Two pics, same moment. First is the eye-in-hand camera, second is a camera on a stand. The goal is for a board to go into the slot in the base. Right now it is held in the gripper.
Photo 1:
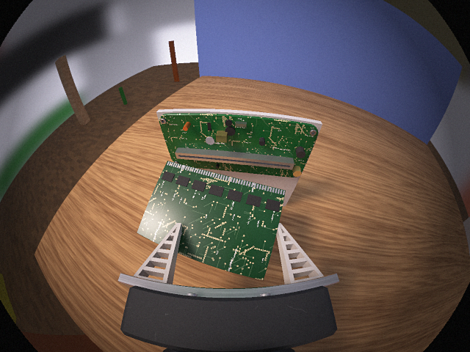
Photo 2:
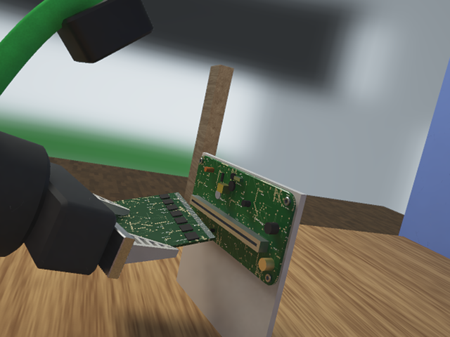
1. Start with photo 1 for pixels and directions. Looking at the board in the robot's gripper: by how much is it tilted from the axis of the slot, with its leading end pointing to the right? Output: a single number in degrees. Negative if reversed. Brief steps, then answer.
Leading end at (221, 174)
50 mm back along its center line: (199, 238)
If it were straight, that would be at (207, 237)
The difference has a component of 8.9 px to the left
At about 1.55 px/mm, that's 8.9 / 1.55 = 5.7 mm
Its back end leans asin(5.7 / 50) = 7° that way, so its leading end points to the right
Answer: 7
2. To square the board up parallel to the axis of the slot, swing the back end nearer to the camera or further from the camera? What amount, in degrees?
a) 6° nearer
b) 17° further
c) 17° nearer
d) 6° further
c
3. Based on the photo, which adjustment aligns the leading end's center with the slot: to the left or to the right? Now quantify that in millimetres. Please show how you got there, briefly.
Leading end at (221, 174), slot at (232, 160)
Gap along the axis ≈ 19.0 mm
Pushed straight in, it lands at (225, 157)
Its miss has a component of 7.5 px to the left
Scale that way ≈ 1.18 px/mm
Offset = 7.5 / 1.18 = 6.4 mm
Answer: Right, 6.4 mm
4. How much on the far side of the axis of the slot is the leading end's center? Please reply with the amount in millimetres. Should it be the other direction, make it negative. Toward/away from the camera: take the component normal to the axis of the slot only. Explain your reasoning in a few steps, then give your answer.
Photo 1: leading end at (221, 174), slot at (232, 160)
Photo 2: leading end at (194, 212), slot at (219, 219)
Let g be the gap along the axis, d the offset away from photo 1's camera, and s the offset to the right in photo 1
s ≈ -6.4 mm
In photo 1 it looks 12.2 mm out along the axis: 0.71 g + 0.7 d + 0.02 s = 12.2
In photo 2 it looks -4.4 mm across the axis (down is positive): 0.89 d + 0.46 s = -4.4
Solving: g = 19.0 mm, d = -1.6 mm
Answer: -1.6
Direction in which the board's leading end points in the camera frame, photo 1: [0.29, -0.87, 0.39]
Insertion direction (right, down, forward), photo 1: [0.14, -0.75, 0.64]
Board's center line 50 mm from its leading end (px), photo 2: (124, 223)
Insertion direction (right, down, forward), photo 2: [0.84, 0.11, 0.52]
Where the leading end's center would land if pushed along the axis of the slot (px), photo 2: (216, 213)
